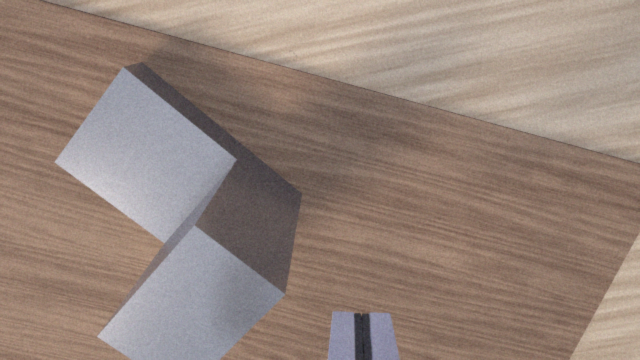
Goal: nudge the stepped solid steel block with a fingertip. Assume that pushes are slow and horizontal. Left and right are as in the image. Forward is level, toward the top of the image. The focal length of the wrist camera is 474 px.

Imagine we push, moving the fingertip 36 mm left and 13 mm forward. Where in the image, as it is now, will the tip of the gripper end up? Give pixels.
(229, 281)

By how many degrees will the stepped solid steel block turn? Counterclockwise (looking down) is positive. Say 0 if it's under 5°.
0
